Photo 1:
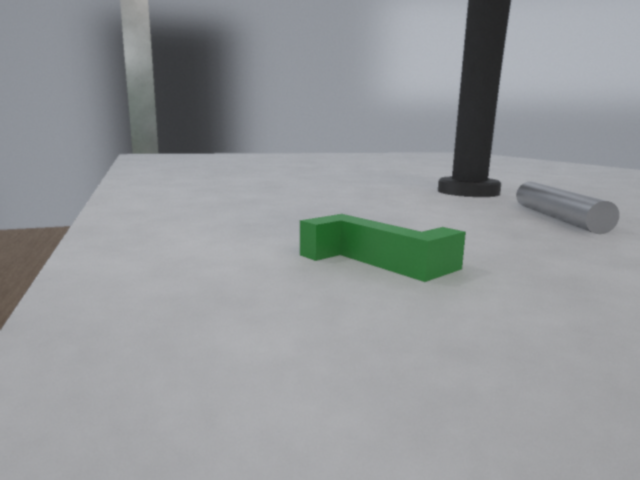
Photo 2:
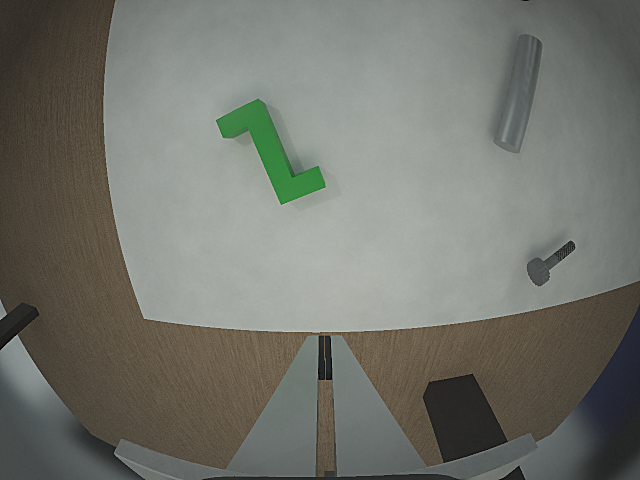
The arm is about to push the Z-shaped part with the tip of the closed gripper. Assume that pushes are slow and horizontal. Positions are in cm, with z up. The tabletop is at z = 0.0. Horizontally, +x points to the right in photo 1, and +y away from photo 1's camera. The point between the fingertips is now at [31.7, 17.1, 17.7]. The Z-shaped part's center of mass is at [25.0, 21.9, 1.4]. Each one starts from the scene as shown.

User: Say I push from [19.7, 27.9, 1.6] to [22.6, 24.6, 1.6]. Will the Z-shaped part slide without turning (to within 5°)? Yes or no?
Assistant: Yes

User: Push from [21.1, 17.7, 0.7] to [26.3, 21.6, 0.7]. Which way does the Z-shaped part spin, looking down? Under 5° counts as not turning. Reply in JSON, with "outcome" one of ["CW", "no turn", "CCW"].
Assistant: {"outcome": "CCW"}

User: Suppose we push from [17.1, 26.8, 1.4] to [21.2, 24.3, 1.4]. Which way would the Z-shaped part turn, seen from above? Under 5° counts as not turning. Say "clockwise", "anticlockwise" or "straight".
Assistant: straight

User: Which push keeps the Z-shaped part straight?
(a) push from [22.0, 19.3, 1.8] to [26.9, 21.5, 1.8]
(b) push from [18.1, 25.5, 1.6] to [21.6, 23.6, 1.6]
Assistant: (b)
